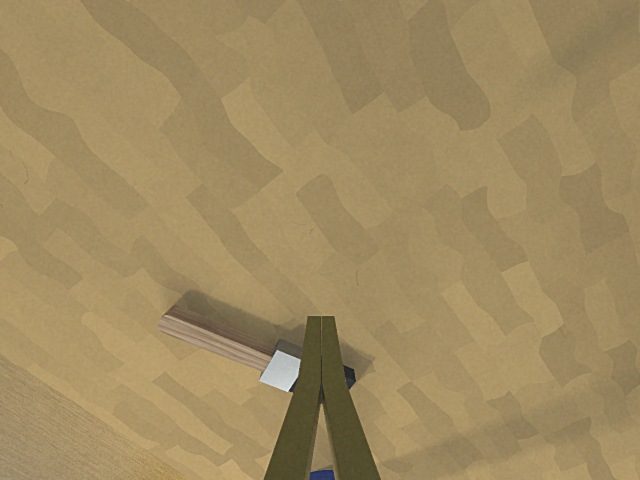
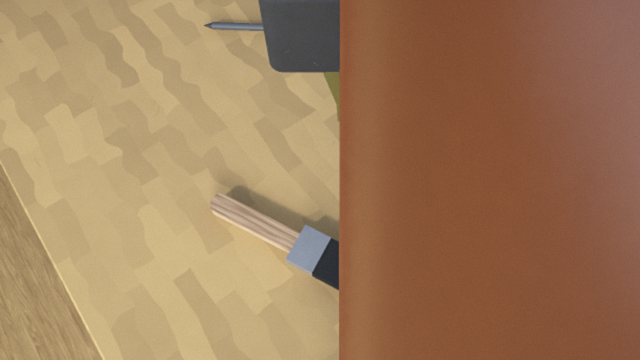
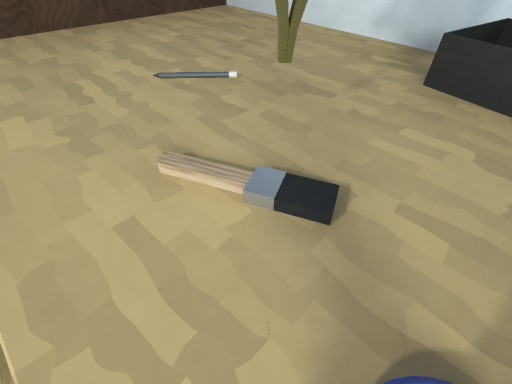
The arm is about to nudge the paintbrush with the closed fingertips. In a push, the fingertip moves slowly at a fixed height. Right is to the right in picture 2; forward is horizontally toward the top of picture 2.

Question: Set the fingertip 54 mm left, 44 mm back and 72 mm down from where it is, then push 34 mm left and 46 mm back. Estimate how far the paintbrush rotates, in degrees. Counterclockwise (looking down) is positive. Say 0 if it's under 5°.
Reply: 26
